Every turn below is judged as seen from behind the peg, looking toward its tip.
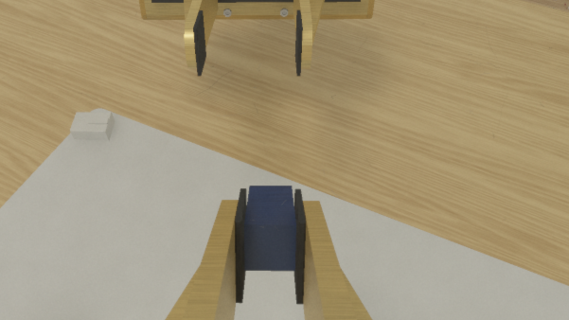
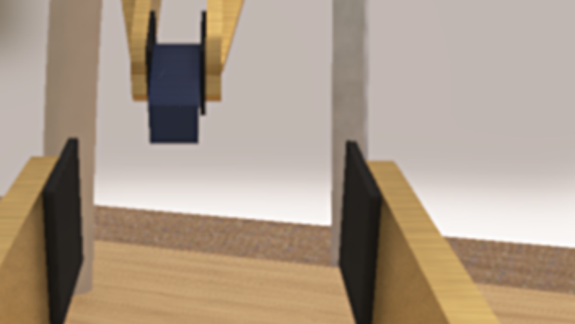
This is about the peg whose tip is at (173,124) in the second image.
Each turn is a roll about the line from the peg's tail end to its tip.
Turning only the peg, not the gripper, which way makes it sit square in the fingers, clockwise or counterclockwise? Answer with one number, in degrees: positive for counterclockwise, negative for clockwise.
0.0
